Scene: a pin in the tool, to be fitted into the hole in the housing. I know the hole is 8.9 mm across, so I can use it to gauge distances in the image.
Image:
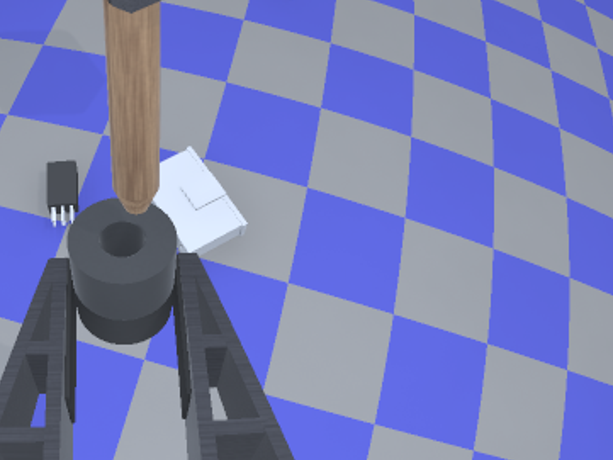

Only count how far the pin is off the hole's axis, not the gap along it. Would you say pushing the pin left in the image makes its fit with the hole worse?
No

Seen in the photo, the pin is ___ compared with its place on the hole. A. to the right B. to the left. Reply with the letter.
A

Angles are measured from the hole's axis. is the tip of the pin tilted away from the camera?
no

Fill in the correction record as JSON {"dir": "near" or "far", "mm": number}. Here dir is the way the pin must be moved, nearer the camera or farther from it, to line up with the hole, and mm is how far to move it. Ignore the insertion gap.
{"dir": "near", "mm": 2}
